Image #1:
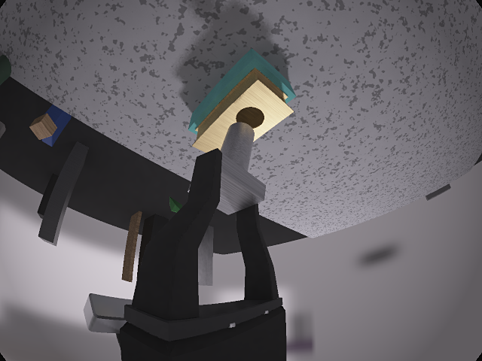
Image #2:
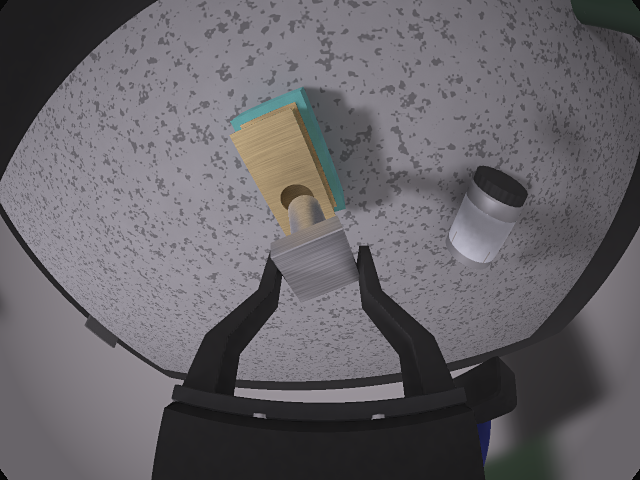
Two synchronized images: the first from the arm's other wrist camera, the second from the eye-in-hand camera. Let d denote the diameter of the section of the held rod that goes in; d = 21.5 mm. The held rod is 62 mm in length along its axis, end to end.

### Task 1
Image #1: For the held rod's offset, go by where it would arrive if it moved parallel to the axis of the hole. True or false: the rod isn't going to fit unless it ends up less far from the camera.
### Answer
False
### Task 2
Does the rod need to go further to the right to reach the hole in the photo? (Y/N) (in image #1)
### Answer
Y
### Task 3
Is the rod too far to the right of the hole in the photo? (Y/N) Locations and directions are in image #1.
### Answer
N
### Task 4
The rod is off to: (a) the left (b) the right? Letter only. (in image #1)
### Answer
a
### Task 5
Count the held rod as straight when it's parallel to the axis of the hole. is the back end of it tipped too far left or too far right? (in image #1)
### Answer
left
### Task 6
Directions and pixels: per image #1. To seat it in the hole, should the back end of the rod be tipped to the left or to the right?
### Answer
right
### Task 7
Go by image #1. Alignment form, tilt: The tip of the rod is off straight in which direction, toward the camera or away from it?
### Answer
The tip is off straight by 6° away from the camera.
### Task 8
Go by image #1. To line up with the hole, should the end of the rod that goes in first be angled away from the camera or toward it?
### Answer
toward
